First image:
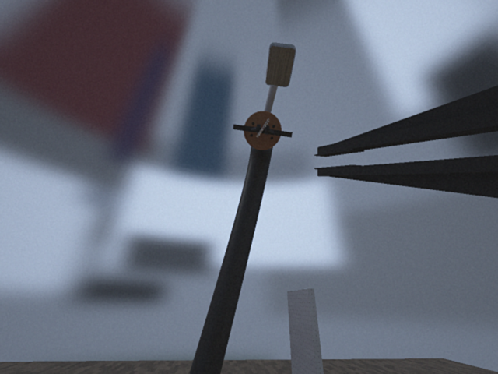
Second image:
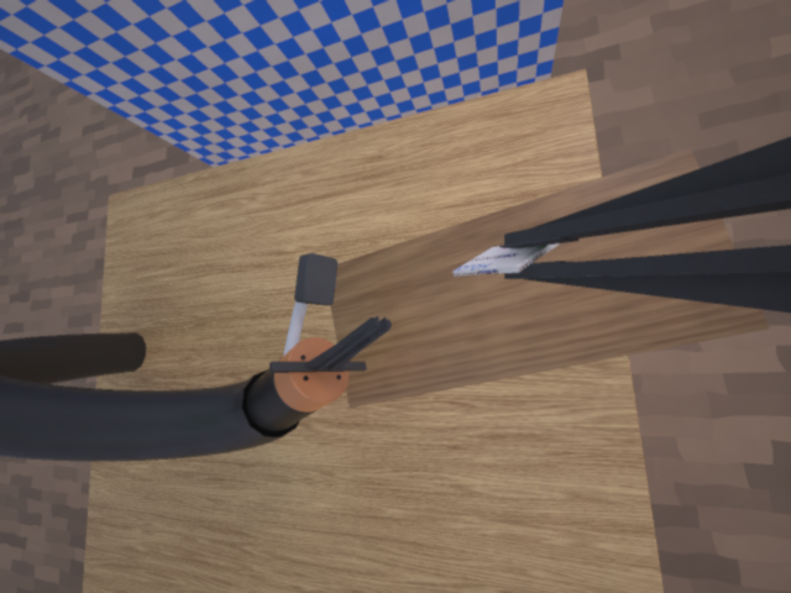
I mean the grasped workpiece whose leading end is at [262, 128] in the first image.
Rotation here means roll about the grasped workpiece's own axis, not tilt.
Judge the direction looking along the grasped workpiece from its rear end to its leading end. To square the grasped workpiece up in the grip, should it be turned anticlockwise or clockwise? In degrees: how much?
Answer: clockwise, 27 deg
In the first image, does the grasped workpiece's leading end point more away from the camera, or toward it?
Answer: toward
